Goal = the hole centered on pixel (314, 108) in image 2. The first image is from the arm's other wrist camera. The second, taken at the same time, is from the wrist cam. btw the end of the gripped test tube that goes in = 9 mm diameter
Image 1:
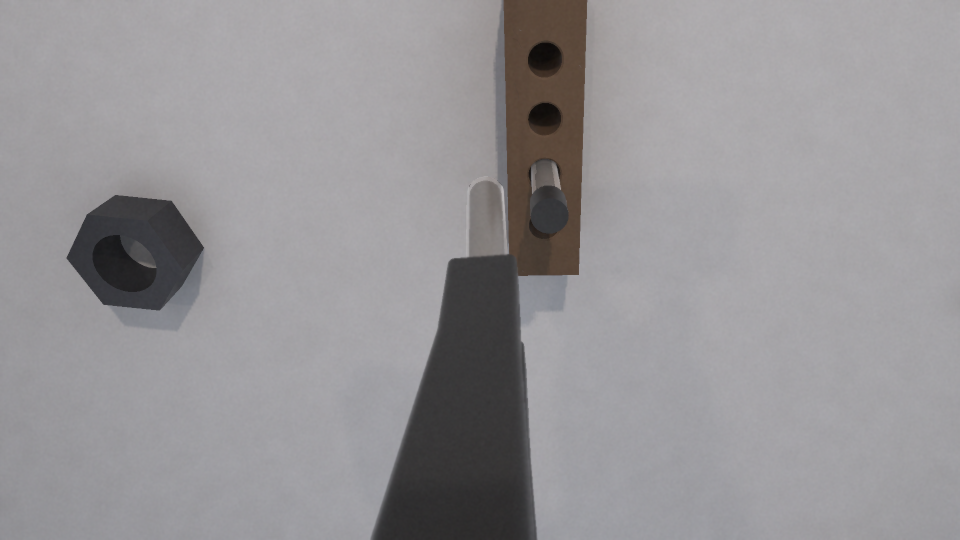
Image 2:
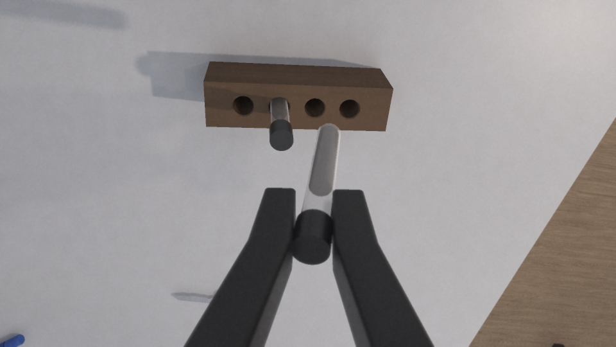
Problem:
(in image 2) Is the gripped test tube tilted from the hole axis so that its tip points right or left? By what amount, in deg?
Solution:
12 degrees right
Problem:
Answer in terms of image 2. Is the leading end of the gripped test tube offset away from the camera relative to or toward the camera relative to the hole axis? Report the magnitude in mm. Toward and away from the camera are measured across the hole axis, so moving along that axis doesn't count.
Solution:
16.5 mm toward
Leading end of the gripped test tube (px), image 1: [485, 190]
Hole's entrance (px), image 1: [544, 119]
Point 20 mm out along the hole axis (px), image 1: [547, 137]
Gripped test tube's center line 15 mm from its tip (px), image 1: [486, 226]
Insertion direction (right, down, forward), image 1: [0.04, -0.45, 0.89]
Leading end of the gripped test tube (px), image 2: [329, 132]
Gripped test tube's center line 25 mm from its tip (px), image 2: [323, 168]
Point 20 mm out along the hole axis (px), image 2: [318, 125]
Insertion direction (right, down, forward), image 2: [-0.09, -0.54, 0.84]
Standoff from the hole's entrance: 59.3 mm
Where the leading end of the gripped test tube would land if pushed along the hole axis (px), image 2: [314, 77]
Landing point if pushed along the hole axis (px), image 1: [492, 126]
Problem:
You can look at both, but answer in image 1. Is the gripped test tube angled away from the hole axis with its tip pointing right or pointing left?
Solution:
Left
